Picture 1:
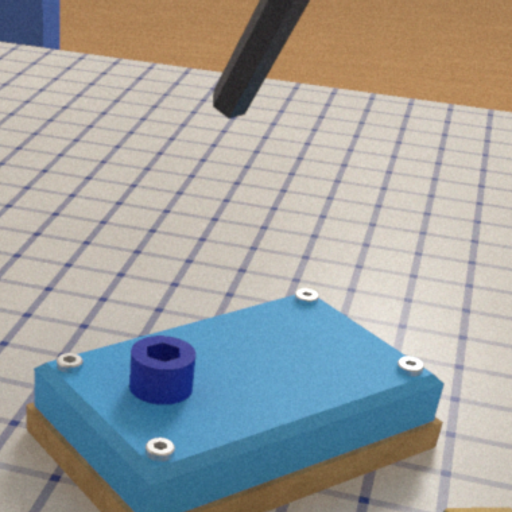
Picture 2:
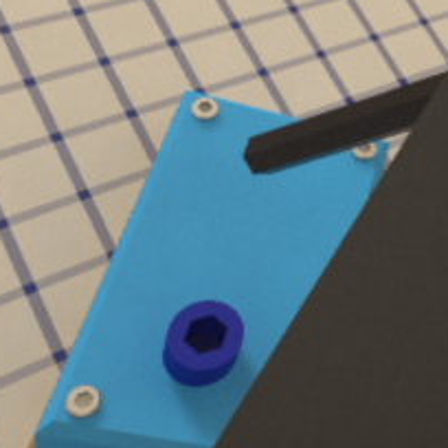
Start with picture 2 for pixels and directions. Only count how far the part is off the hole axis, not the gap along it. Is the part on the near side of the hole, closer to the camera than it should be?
No
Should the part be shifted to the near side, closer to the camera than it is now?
Yes
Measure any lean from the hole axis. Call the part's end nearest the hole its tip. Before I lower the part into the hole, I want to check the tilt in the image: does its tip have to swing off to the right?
Yes
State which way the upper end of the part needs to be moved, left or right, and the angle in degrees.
Left, 34 degrees
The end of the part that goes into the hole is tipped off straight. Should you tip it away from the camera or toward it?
toward
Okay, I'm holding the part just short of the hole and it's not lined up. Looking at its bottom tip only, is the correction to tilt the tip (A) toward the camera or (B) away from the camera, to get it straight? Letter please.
A
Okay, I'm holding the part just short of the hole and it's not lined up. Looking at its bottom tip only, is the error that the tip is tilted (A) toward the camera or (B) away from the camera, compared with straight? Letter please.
B
